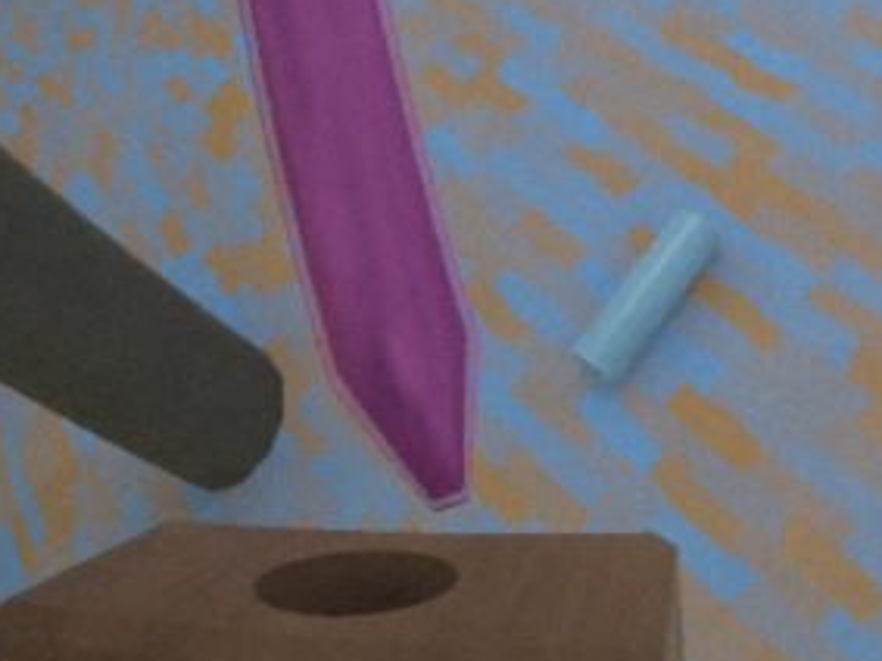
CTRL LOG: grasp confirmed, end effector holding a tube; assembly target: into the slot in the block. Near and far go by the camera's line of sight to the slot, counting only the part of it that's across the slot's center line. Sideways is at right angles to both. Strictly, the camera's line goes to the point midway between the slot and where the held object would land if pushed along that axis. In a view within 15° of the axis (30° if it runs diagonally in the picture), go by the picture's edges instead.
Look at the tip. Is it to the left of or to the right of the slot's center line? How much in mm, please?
7 mm right
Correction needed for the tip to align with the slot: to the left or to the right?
left
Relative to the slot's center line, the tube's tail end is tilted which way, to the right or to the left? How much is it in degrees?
14° left
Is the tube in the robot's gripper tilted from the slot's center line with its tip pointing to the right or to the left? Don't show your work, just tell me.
right
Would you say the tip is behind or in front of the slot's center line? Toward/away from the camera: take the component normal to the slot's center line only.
behind
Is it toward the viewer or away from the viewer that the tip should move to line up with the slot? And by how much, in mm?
4 mm toward
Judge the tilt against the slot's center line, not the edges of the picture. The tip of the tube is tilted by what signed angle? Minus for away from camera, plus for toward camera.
+9°
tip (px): (451, 505)
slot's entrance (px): (355, 580)
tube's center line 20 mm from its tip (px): (368, 237)
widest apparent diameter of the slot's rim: 207 px
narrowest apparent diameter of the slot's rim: 65 px
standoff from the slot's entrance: 4 mm
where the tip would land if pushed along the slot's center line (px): (455, 556)
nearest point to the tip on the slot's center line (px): (349, 526)
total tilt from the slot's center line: 16°
